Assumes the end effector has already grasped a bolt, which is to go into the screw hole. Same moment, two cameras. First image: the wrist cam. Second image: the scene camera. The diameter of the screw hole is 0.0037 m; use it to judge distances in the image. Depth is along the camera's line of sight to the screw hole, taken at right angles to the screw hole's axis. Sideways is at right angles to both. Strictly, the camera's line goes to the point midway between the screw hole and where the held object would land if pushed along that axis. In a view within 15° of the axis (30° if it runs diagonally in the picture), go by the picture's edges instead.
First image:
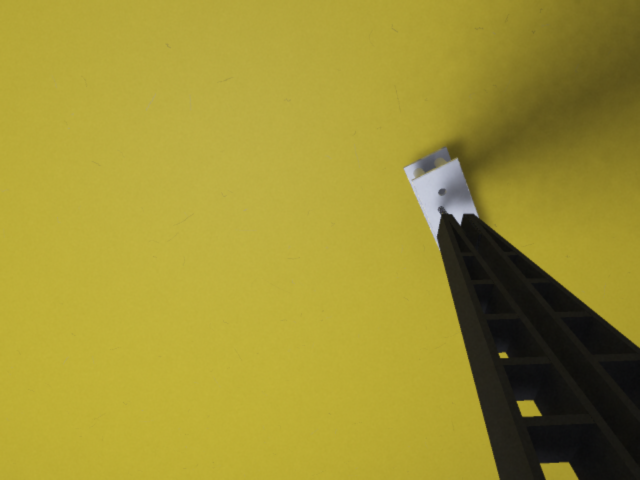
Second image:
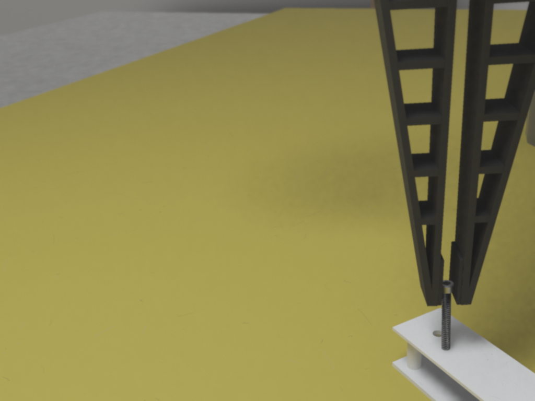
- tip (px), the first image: [440, 208]
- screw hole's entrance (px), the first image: [442, 192]
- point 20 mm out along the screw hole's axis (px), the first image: [457, 212]
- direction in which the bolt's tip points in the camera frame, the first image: [-0.03, -0.49, 0.87]
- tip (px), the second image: [445, 348]
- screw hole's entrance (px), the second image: [438, 333]
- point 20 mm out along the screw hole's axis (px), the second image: [440, 283]
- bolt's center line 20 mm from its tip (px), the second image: [446, 295]
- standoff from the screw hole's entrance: 0.2 mm
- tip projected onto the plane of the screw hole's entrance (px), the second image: [445, 348]
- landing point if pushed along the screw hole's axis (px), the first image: [440, 208]
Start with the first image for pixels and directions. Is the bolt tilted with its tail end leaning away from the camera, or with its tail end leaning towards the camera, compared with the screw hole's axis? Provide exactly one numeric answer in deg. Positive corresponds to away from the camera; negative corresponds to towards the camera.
-2
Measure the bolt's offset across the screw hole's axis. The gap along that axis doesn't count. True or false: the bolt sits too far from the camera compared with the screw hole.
True
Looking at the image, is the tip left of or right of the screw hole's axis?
left
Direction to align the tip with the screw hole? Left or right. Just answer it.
right
